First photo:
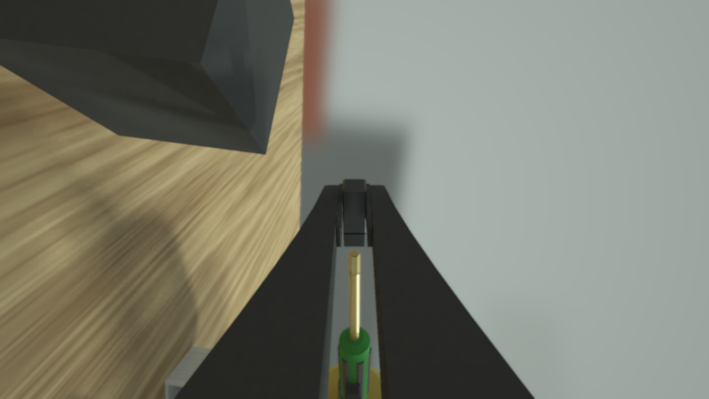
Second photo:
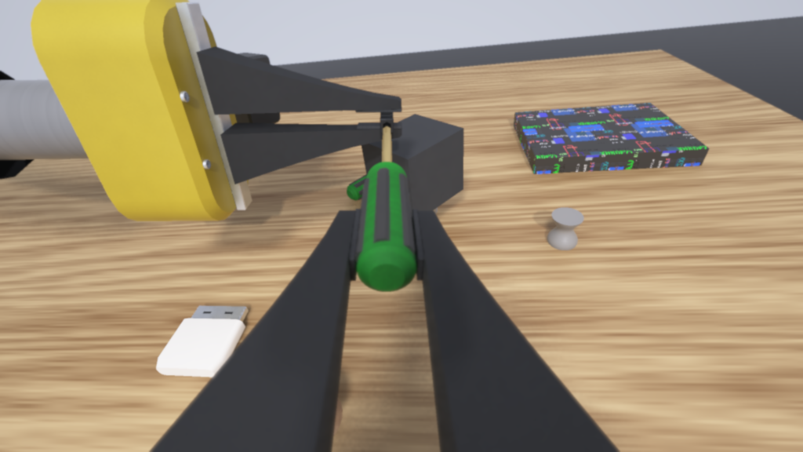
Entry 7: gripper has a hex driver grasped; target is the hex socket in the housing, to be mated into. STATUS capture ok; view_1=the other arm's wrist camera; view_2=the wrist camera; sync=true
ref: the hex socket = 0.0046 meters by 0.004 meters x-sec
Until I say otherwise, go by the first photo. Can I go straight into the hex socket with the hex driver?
Yes. It's lined up and straight, so slide it straight in.
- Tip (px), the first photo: (354, 252)
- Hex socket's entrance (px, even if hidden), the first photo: (354, 240)
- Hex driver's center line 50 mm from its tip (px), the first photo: (354, 331)
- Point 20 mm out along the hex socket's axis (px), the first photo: (354, 278)
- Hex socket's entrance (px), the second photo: (386, 126)
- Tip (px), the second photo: (386, 130)
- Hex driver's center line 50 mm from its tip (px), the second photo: (386, 172)
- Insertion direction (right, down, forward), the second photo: [-0.03, -0.54, 0.84]
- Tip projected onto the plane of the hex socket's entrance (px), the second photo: (386, 126)
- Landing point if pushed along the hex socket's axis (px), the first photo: (354, 240)
